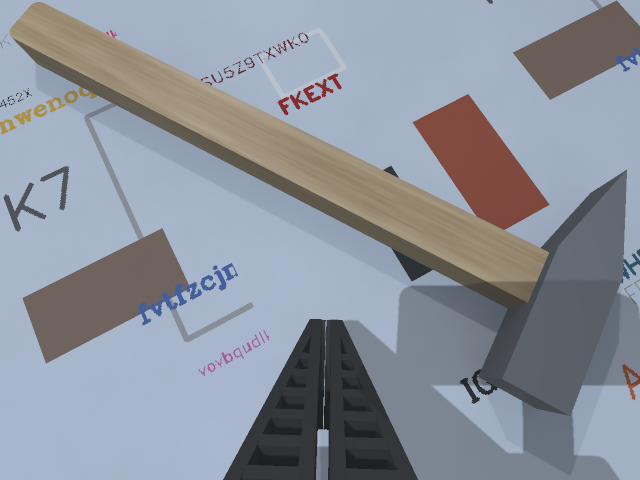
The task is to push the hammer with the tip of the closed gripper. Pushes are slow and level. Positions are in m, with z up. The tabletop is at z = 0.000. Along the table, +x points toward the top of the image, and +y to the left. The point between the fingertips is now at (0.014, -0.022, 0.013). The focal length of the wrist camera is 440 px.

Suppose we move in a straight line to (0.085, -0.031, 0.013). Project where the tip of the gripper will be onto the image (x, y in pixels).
(350, 137)

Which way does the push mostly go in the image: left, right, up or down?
up

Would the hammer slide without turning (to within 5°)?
No
